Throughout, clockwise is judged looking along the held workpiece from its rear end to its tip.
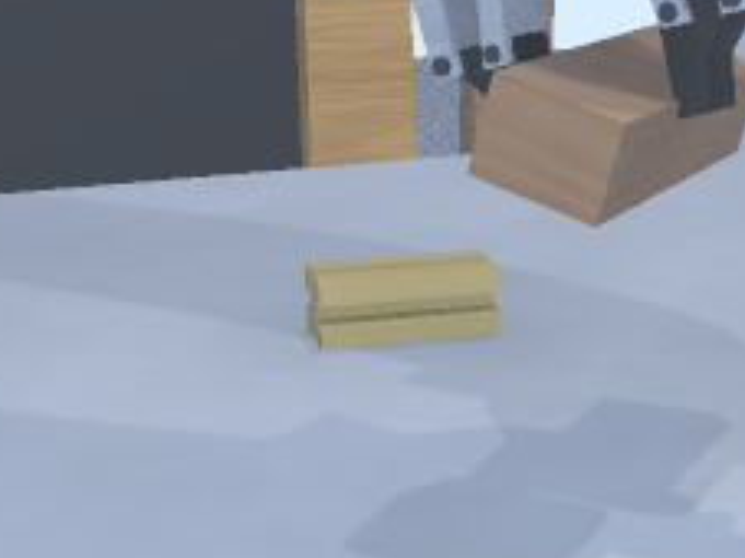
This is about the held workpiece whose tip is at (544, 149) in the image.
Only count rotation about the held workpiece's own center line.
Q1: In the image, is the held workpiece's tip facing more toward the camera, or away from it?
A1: Toward
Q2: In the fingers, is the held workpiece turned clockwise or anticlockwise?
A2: Anticlockwise
